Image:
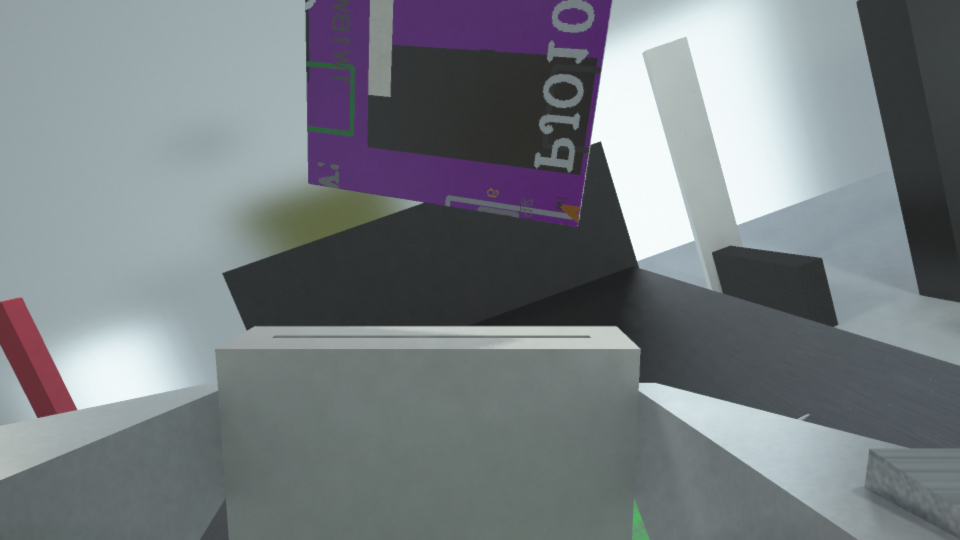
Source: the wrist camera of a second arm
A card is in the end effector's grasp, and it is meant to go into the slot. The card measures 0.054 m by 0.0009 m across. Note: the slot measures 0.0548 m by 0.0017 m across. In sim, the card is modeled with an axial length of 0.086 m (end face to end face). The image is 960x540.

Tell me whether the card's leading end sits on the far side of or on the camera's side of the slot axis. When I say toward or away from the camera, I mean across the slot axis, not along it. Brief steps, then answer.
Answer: Tip at (432, 203), slot at (431, 336)
Gap along the axis ≈ 22.7 mm
Pushed straight in, it lands at (434, 323)
Its miss has a component of 13.3 px away from the camera
Scale that way ≈ 1.38 px/mm
Offset = 13.3 / 1.38 = 9.6 mm
Final answer: far side

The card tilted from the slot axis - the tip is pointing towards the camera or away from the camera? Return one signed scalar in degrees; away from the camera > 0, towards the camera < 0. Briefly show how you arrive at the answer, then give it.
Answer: If it were straight, the card would be seen about 89° from end-on
It's seen about 79° from end-on
Its rear end leans 89 - 79 = 10° towards the camera, so its tip points away from the camera
Final answer: 10

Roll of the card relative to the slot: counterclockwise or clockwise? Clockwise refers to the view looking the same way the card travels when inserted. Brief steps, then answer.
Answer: Across its tip, its midline runs from (315, 184) to (569, 225)
Matched to the slot, that would run from (293, 191) to (570, 215)
So it's rolled about 19° clockwise
Final answer: clockwise

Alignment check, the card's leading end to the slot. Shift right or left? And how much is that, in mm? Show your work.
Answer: Tip at (432, 203), slot at (431, 336)
Gap along the axis ≈ 22.7 mm
Pushed straight in, it lands at (434, 323)
Its miss has a component of 2.4 px right
Scale that way ≈ 5.52 px/mm
Offset = 2.4 / 5.52 = 0.4 mm
Final answer: 0.4 mm left
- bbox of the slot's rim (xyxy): [275, 335, 587, 338]
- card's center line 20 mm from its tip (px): (439, 89)
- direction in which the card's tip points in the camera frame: [-0.09, 0.95, 0.31]
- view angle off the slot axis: 75°
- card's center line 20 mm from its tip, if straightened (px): (431, 91)
